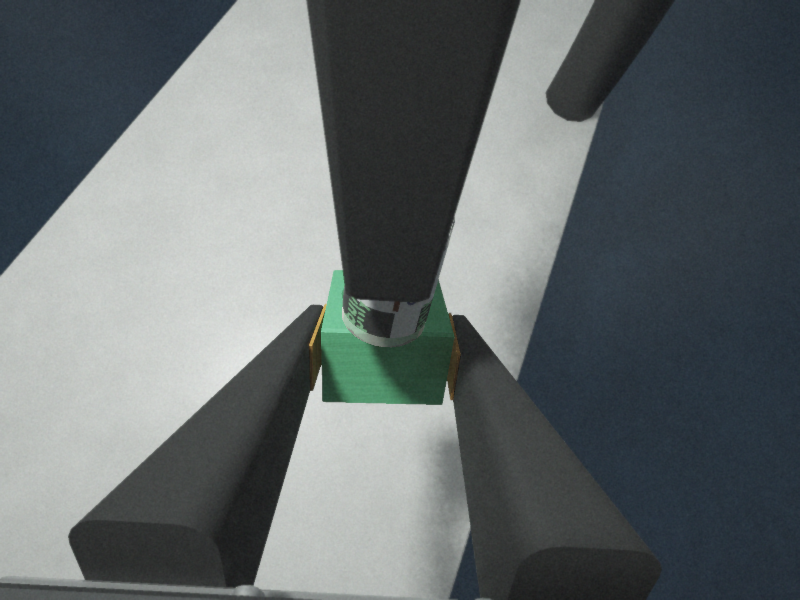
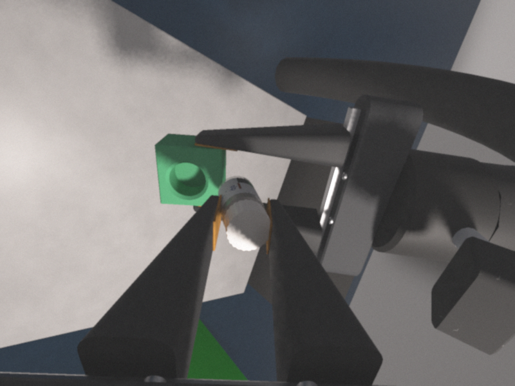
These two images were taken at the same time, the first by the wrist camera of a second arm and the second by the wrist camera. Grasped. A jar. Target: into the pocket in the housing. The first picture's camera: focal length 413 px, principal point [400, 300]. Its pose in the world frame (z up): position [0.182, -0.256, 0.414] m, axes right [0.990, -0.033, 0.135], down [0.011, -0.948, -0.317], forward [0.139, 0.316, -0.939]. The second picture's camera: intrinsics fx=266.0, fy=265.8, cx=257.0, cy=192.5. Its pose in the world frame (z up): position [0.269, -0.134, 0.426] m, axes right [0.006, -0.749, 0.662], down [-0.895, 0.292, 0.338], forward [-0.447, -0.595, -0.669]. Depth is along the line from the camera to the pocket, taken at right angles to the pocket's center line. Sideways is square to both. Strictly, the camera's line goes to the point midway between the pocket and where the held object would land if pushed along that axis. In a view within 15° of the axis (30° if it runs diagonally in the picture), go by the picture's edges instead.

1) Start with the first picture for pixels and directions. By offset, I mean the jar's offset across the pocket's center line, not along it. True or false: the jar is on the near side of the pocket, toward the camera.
True
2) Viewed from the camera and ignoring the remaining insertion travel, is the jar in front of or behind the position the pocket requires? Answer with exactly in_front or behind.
in_front
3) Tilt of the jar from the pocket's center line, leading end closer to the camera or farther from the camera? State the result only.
farther
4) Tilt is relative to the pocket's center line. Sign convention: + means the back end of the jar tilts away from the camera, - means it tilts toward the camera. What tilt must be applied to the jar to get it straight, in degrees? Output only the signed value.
+11
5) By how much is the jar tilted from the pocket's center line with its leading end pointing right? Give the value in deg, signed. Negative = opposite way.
-5
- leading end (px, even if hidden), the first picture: [382, 320]
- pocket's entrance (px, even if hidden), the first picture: [381, 295]
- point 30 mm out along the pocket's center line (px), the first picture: [386, 215]
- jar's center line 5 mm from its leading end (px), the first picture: [385, 307]
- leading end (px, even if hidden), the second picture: [235, 192]
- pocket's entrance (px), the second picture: [186, 181]
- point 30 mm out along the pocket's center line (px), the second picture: [175, 202]
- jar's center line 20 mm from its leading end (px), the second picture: [240, 205]
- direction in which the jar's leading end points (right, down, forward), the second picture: [-0.21, -0.38, 0.90]
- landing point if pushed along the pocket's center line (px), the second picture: [236, 184]
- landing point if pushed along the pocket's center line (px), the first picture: [380, 351]
